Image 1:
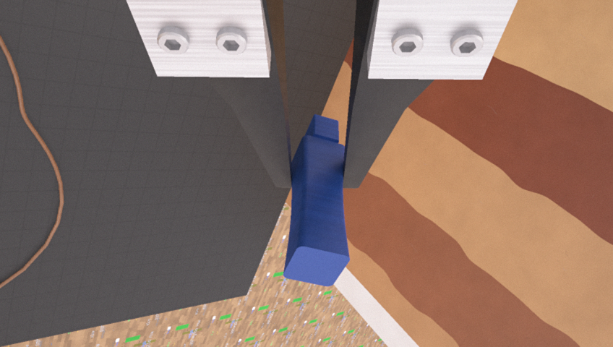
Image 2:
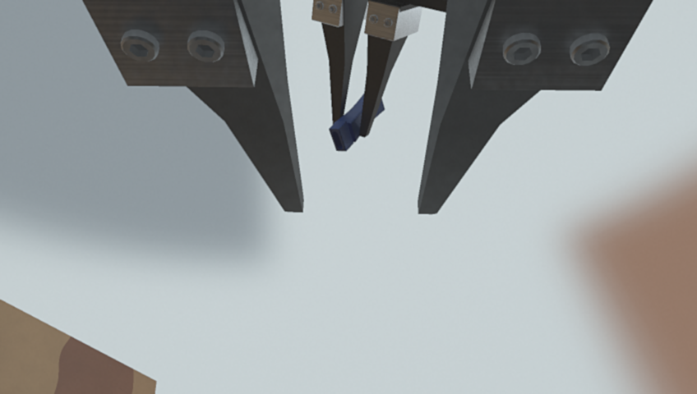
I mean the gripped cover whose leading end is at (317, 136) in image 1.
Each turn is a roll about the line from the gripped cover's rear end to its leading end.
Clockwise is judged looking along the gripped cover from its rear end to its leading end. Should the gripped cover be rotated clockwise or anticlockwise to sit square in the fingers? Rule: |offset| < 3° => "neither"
Anticlockwise

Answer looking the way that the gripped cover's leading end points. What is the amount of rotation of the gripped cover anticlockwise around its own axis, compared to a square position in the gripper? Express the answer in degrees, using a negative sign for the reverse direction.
-19

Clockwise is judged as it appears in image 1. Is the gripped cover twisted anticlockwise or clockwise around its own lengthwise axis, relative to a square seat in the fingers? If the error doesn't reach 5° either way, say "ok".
Clockwise

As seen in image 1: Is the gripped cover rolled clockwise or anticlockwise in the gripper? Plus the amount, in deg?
19° clockwise
